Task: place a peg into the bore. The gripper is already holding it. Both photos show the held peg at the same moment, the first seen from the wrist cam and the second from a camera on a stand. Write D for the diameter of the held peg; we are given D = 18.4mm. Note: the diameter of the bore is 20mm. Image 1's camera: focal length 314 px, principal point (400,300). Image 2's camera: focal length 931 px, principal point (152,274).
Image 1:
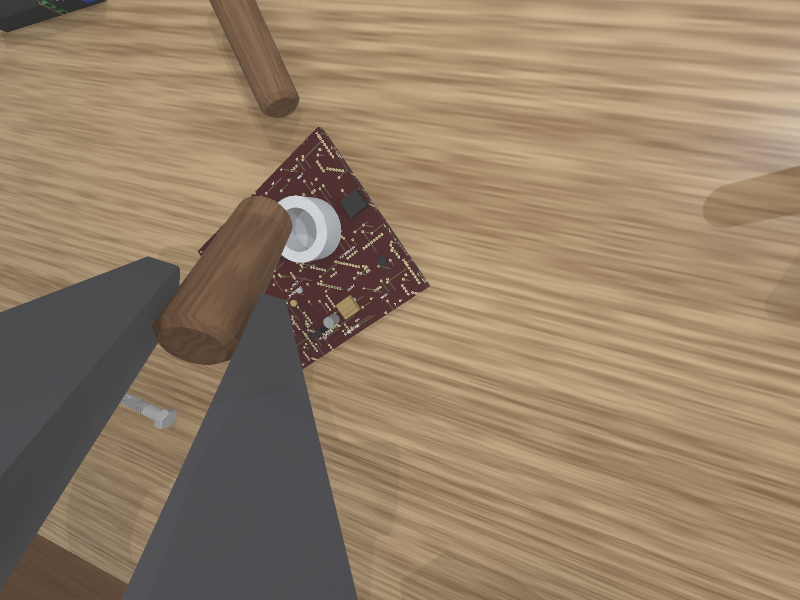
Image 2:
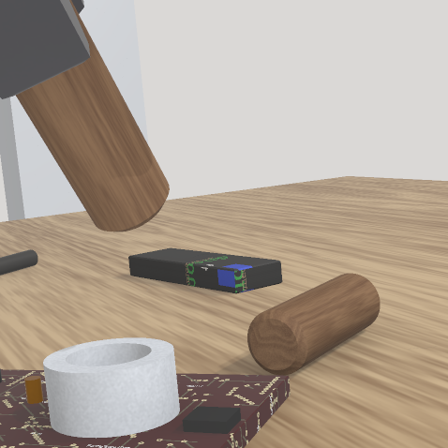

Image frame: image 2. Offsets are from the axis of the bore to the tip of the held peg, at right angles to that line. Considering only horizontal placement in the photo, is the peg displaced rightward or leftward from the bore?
It's displaced rightward.
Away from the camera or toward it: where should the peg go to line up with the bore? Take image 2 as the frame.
Away from it
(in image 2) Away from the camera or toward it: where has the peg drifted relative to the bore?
Toward it
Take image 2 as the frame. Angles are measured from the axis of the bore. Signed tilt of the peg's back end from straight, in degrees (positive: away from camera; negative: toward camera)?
-27.8°
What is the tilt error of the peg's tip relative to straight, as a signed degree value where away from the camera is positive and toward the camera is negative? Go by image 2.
+27.8°
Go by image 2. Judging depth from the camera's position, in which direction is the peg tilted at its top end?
Toward the camera's position
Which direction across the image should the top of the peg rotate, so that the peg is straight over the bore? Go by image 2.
Right
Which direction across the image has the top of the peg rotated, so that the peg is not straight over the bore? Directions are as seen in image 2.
Left
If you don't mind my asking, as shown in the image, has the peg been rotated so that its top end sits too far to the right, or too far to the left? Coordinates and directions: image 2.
Its top end sits 20.8° too far to the left.
